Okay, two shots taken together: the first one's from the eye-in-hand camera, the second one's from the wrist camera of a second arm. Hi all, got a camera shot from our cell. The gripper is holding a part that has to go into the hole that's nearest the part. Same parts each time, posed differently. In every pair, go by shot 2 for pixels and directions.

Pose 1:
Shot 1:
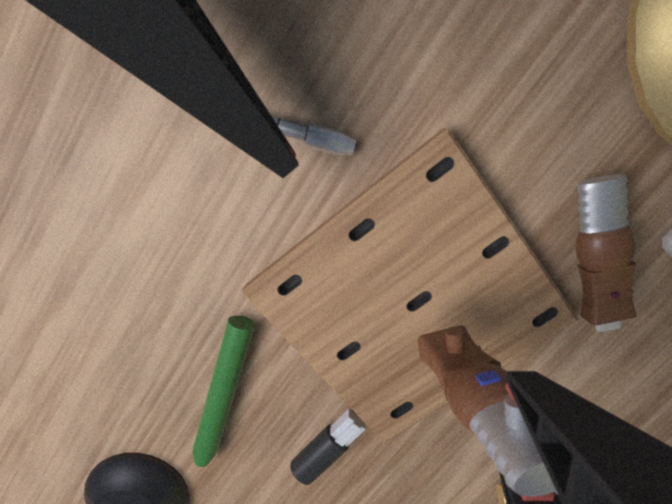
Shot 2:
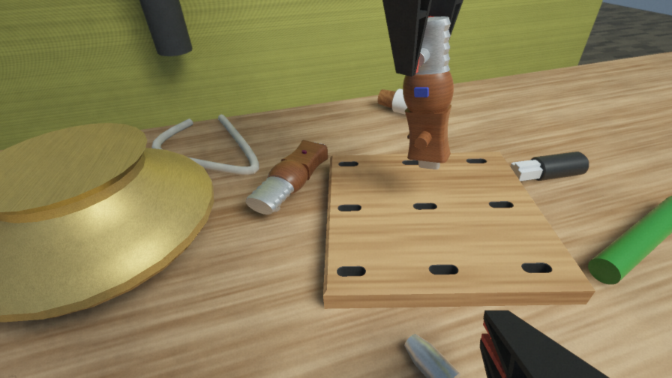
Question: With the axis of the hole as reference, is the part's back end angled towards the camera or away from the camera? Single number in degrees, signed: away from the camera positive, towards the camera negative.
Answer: 3.2

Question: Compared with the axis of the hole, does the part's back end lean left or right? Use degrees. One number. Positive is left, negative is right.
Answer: 8.2

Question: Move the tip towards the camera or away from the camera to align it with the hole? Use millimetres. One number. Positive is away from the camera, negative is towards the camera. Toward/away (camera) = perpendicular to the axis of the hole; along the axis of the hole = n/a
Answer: -6.7

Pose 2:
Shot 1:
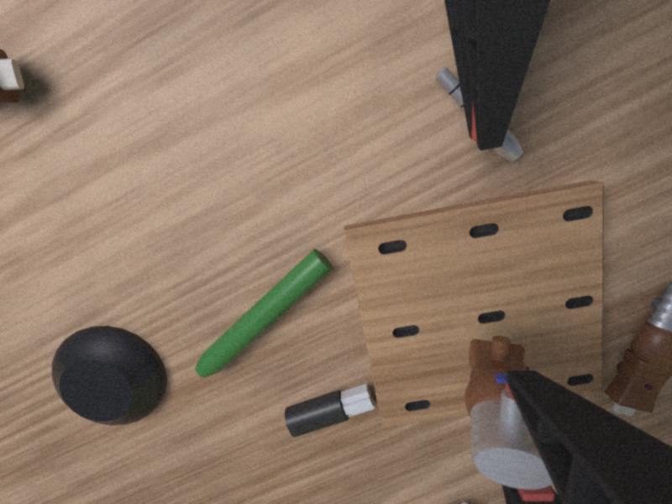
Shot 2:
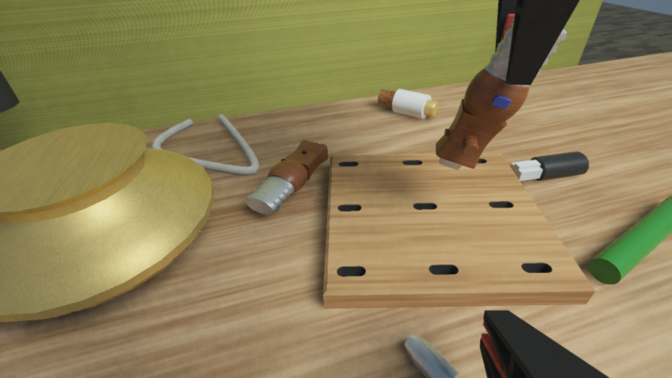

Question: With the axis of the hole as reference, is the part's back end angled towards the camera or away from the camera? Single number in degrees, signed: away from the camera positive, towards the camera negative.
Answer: -3.7

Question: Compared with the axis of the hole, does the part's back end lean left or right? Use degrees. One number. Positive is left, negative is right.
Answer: -18.1

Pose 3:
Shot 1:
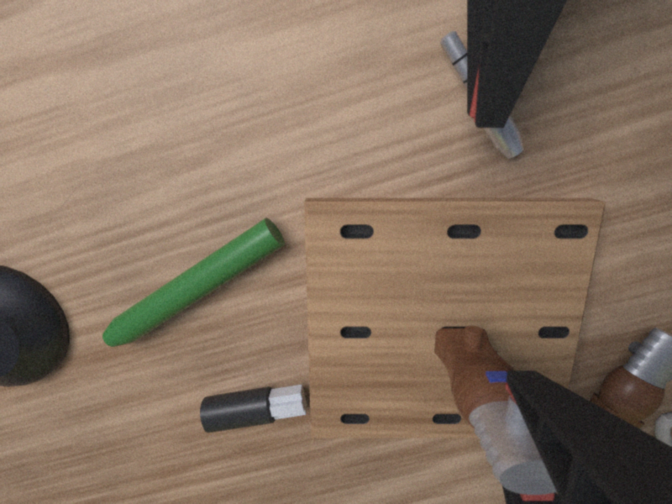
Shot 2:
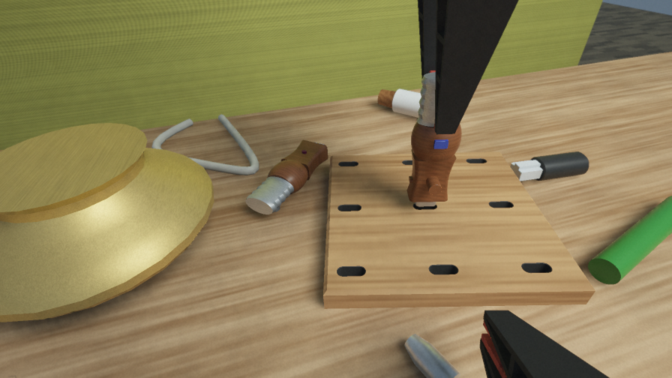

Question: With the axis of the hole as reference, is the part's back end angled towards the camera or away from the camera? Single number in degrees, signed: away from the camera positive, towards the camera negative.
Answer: 0.0

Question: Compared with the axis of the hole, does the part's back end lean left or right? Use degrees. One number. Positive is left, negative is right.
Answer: 0.0

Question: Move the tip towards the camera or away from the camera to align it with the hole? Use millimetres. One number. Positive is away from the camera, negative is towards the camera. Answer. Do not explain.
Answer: 0.0

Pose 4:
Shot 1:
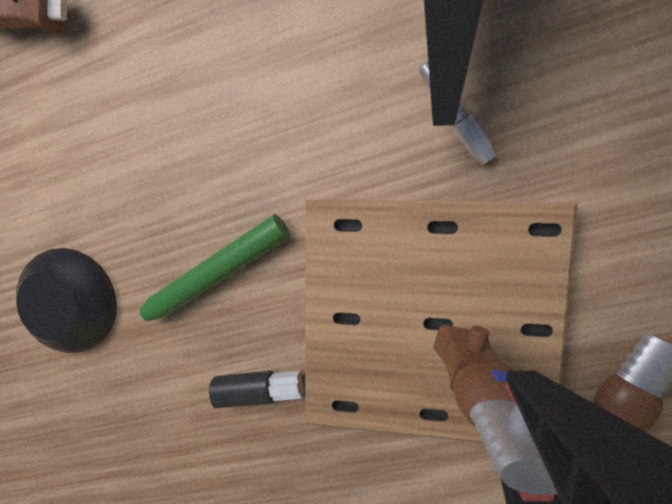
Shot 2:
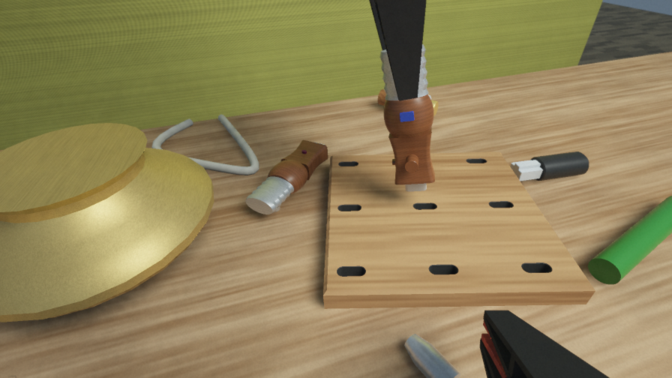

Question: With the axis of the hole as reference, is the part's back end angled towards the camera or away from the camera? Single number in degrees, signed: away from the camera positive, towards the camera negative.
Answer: 6.7

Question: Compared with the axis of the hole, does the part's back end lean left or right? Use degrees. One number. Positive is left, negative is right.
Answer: 11.3

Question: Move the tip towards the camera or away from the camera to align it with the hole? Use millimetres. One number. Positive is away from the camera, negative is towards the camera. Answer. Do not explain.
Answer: 1.8

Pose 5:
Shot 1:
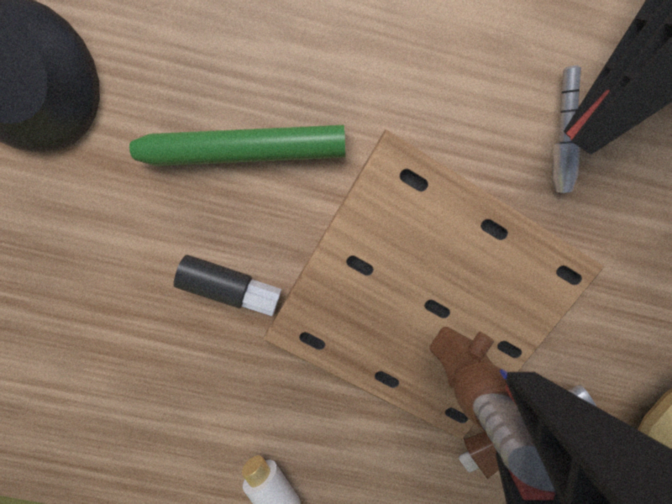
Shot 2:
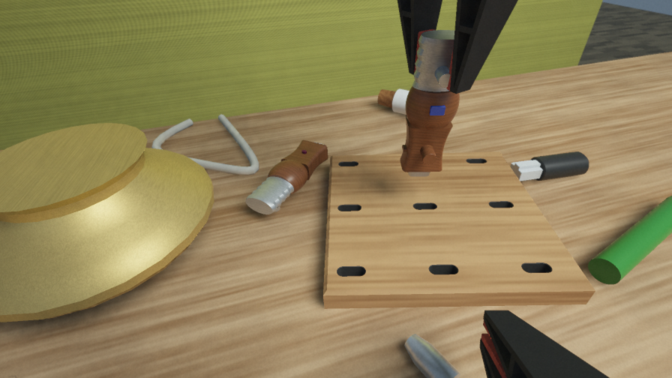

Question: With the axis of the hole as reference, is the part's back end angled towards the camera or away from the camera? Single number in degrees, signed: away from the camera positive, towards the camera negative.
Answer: -4.5

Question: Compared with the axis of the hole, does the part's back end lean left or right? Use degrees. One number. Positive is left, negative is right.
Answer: -2.4

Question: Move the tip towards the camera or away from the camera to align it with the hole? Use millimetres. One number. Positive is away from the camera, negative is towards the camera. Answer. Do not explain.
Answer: -2.9

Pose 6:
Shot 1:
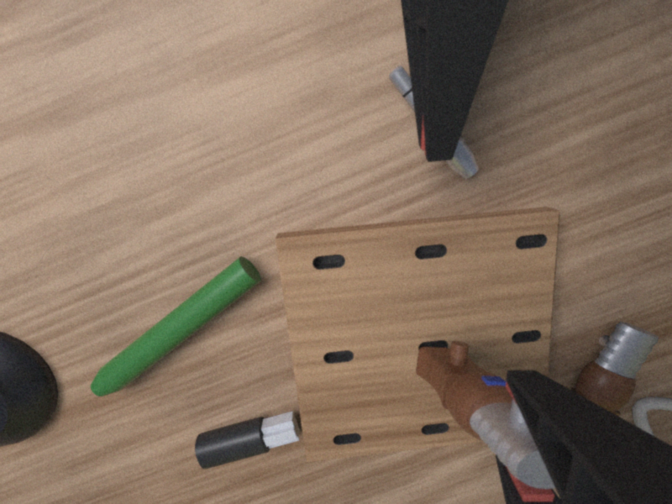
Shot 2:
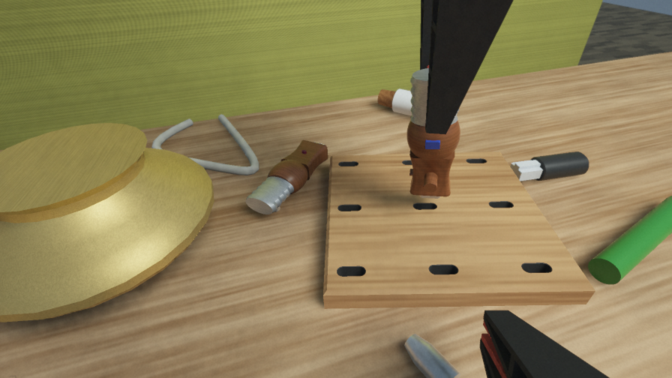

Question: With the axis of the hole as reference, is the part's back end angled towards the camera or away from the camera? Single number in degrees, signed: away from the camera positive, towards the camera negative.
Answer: -10.2

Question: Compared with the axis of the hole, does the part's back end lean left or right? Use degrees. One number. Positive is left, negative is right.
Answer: 4.1

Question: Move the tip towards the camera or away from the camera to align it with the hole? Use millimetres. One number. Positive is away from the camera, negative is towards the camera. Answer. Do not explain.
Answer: -0.5
